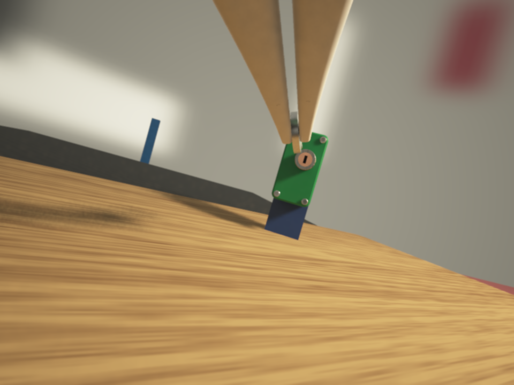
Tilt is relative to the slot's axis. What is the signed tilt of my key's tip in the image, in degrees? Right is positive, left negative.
2.2°
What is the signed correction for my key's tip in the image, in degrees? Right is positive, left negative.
-2.2°
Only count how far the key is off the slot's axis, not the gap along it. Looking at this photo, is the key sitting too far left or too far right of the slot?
It's sitting too far left.
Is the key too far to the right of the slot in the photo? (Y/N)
N
